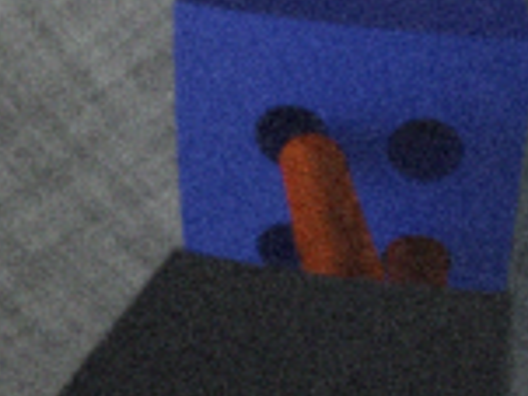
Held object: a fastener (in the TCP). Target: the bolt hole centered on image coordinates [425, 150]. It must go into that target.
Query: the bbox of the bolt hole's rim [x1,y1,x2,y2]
[386, 118, 464, 181]
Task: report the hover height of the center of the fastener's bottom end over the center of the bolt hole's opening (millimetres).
2.3 mm
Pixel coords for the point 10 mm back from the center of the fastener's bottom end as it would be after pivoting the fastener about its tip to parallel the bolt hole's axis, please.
[302, 223]
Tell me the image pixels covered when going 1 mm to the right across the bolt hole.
10.7
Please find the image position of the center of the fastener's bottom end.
[312, 159]
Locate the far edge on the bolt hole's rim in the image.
[423, 181]
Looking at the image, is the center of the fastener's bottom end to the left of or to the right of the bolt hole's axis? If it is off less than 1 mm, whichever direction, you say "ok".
left
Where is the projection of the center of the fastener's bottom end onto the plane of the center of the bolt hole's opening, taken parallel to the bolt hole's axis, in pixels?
[313, 146]
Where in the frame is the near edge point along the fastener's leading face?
[312, 132]
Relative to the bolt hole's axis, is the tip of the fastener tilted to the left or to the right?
left
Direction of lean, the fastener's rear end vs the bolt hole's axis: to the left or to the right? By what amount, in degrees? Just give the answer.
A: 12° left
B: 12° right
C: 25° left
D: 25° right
B
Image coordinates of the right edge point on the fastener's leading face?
[343, 158]
